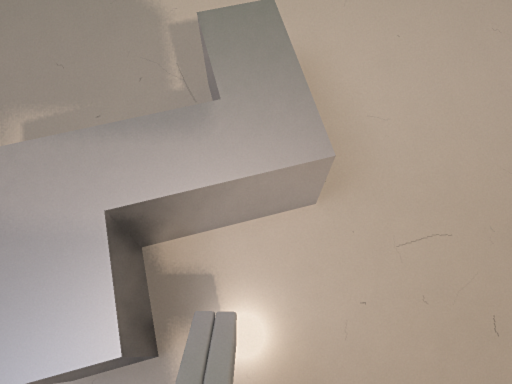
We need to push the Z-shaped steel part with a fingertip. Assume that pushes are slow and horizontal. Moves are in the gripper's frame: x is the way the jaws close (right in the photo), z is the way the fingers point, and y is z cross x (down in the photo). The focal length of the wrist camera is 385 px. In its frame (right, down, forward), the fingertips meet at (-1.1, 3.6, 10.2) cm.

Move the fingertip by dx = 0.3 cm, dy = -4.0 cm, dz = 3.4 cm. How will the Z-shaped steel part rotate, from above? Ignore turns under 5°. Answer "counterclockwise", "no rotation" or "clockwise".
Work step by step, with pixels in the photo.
The push goes from (215, 327) to (236, 152).
In the photo, it goes mostly up.
The center of mass is at (178, 179). Projected to the push's height, it's at (181, 185).
The push's line passes right of the center of mass.
Pushing up, right of the center of mass, turns it counterclockwise.
Answer: counterclockwise
